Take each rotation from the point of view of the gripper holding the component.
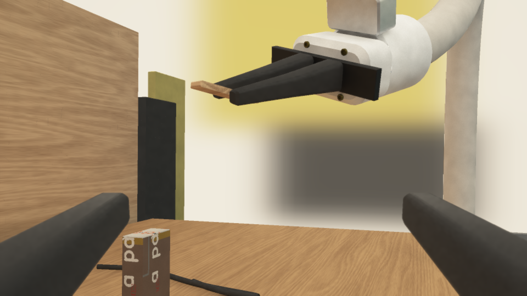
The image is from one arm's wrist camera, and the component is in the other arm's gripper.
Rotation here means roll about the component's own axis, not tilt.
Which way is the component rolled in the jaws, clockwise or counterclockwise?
Clockwise
